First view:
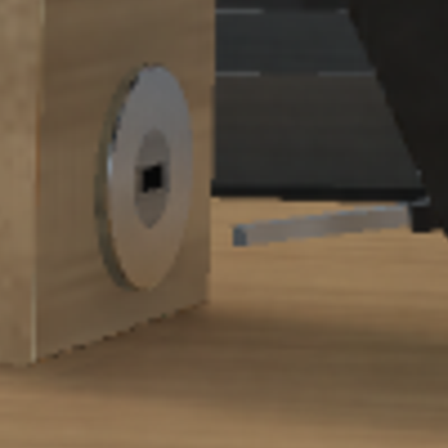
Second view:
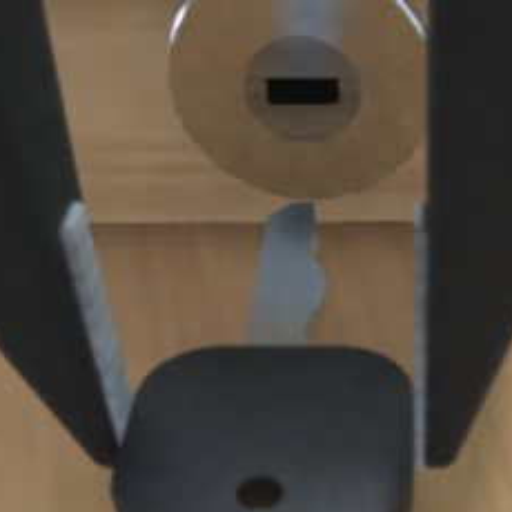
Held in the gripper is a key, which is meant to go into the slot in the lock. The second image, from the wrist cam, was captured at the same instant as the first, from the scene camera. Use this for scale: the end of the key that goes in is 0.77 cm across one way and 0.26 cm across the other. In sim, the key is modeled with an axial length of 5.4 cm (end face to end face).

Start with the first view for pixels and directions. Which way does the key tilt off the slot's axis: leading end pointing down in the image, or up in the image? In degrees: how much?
Down, 10°

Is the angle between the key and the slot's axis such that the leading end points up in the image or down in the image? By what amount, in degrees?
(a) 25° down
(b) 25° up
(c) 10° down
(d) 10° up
c

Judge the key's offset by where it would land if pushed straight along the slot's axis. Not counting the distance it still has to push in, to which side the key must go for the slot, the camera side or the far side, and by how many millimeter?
To the camera side, 1.2 mm.

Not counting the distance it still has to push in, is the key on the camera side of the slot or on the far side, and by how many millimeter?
On the far side, 1.2 mm.

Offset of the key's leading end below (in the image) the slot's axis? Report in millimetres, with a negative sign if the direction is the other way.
7.1

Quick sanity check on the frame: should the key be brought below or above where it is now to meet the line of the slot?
Above

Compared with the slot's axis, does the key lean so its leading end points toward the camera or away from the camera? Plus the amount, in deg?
Away, 2°

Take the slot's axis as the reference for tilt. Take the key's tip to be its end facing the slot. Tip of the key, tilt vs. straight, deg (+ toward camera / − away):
-2°
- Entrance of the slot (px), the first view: (152, 178)
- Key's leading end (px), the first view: (235, 235)
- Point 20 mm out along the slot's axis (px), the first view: (286, 186)
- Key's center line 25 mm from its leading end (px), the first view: (404, 214)
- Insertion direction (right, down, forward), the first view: [-0.94, -0.02, 0.34]
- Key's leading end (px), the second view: (304, 212)
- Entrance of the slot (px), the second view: (302, 91)
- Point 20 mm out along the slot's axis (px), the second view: (293, 204)
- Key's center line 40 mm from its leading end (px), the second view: (271, 441)
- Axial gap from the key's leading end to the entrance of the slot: 12.6 mm
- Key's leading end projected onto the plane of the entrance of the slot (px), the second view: (310, 144)
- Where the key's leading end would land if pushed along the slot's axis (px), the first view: (151, 229)

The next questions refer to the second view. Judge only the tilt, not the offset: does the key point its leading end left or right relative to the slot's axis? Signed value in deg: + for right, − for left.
2
